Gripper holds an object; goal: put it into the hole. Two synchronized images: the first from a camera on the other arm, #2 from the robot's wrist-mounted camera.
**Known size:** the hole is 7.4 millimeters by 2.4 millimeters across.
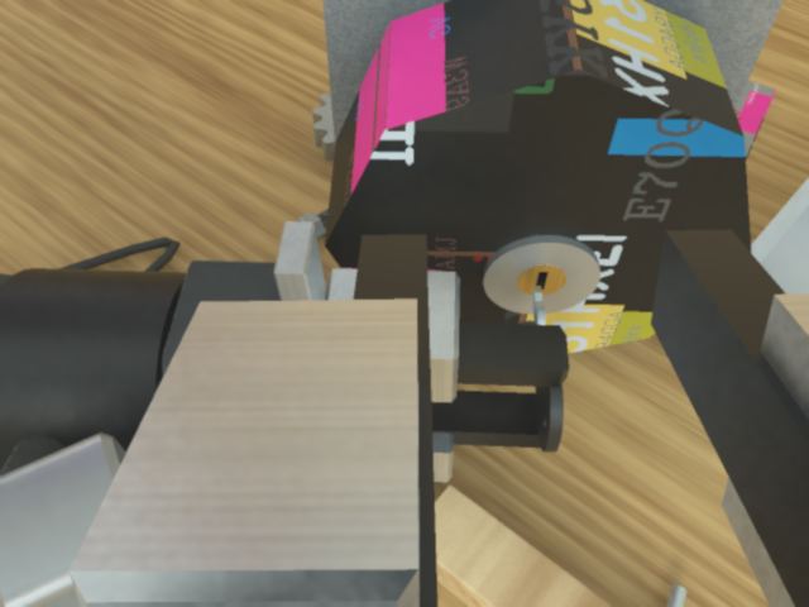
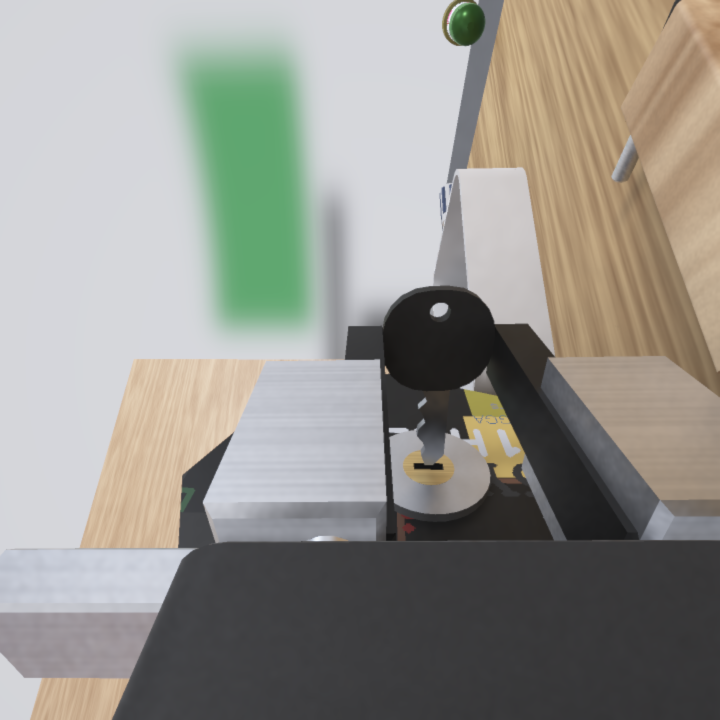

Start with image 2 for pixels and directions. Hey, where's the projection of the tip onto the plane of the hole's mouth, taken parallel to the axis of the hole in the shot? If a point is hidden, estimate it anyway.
(427, 470)

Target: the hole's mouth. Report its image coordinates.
(428, 466)

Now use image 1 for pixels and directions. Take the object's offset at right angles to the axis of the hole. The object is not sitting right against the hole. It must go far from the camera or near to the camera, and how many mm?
Far from the camera, by 0.7 mm.

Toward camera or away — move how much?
0.7 mm away from the camera.

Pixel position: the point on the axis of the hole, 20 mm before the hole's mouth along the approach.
(548, 345)

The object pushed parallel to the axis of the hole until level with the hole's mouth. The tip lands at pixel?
(535, 279)

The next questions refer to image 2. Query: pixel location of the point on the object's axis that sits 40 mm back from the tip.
(439, 307)

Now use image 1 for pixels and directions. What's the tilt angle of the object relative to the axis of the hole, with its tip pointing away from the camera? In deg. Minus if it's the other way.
0.0

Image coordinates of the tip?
(536, 288)

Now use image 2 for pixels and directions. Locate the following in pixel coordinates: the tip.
(428, 462)

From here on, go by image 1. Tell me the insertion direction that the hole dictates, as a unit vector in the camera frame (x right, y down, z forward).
[0.02, -0.80, 0.60]

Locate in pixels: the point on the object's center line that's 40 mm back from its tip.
(551, 428)

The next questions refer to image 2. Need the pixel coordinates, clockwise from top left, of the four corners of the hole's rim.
(413, 462), (442, 463), (443, 470), (413, 469)

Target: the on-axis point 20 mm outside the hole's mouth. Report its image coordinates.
(433, 399)

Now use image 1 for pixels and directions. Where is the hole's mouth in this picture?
(541, 280)

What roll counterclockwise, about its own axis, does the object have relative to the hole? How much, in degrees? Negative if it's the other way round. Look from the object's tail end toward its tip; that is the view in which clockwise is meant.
+2.0
